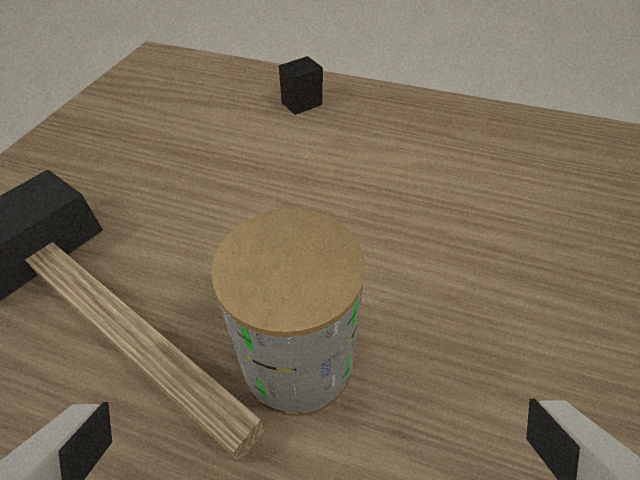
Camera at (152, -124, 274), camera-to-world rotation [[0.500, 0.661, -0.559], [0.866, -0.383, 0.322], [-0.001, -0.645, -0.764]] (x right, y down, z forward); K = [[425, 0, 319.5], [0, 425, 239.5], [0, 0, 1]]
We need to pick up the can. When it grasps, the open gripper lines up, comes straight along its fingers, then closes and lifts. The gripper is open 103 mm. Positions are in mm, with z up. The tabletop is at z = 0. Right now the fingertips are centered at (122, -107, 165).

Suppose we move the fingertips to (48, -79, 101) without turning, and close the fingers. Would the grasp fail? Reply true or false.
false

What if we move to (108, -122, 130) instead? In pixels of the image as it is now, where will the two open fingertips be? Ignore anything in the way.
(92, 442) and (417, 439)

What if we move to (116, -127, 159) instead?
(36, 448) and (444, 445)

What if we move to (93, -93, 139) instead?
(163, 348) and (462, 346)
